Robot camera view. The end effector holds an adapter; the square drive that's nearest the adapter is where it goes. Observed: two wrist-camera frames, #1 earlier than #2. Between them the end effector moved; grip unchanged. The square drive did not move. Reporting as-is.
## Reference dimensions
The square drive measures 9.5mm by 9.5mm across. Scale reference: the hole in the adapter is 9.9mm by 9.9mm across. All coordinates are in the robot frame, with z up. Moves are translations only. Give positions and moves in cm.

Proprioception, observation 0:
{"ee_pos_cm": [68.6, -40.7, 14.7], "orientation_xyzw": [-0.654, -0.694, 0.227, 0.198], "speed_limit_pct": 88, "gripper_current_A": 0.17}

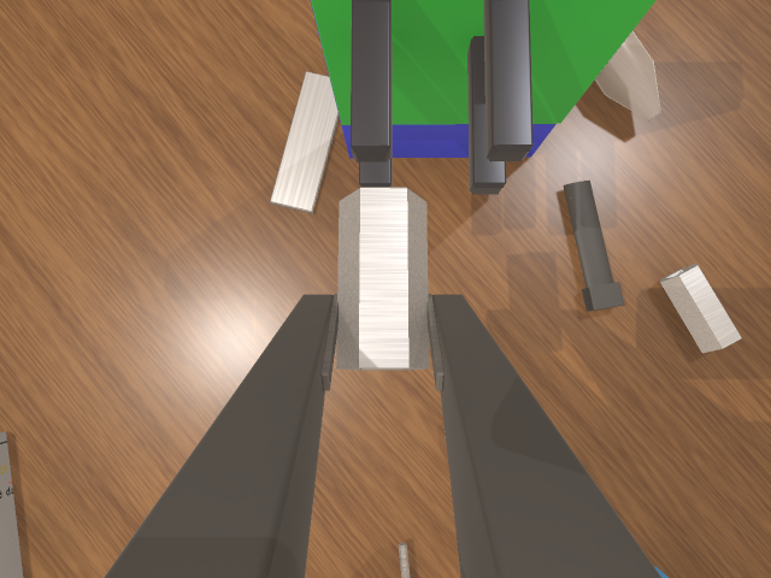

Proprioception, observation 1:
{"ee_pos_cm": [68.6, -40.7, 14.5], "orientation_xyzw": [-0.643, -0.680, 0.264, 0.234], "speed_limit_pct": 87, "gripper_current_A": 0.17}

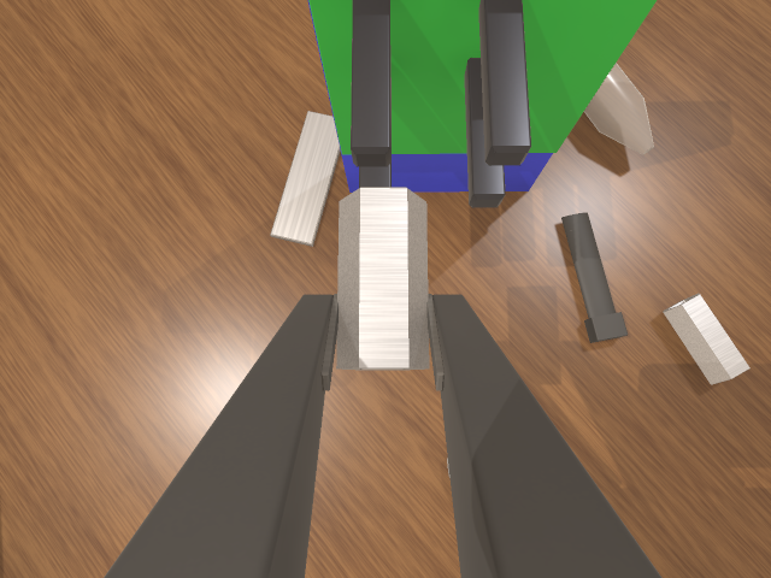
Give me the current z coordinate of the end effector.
14.5
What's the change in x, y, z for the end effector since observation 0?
[0.0, 0.0, -0.2]
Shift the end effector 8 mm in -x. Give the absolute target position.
[67.8, -40.7, 14.5]
